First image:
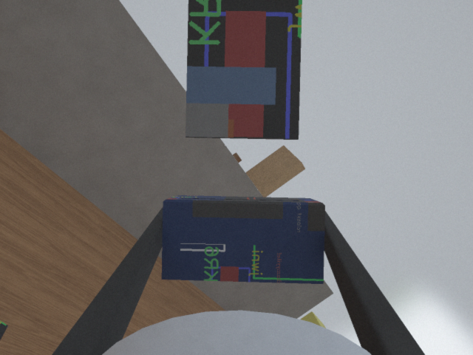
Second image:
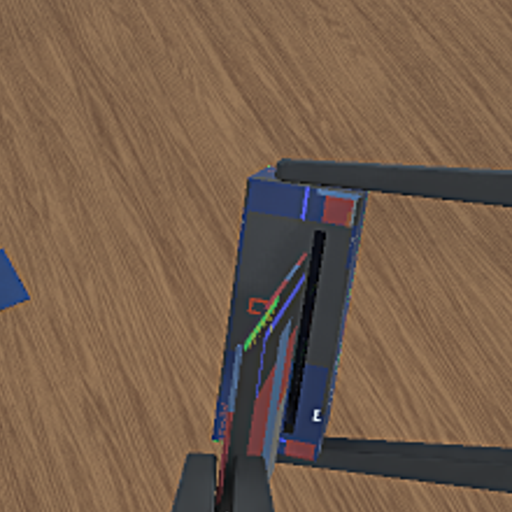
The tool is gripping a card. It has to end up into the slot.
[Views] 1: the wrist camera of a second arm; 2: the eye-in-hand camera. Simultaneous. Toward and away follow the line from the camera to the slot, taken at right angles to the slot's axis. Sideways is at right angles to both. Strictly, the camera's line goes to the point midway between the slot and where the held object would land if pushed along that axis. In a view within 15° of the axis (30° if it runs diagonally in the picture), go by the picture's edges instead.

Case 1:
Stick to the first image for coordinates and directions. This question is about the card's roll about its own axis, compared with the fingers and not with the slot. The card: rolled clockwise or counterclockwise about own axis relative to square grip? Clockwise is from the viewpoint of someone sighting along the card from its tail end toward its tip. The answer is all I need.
Clockwise
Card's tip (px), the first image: (241, 138)
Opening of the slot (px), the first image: (240, 199)
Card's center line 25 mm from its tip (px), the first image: (243, 86)
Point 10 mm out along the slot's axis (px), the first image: (240, 178)
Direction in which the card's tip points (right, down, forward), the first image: [-0.02, 1.00, 0.01]
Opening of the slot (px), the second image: (303, 335)
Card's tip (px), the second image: (289, 364)
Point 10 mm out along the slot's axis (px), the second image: (299, 344)
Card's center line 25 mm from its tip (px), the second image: (273, 395)
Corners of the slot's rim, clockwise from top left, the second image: (315, 229), (326, 231), (293, 434), (282, 432)
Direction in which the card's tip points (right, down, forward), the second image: [0.21, -0.27, 0.94]
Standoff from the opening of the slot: 29.1 mm
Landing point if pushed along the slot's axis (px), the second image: (303, 334)
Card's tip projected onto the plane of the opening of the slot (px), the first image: (240, 199)
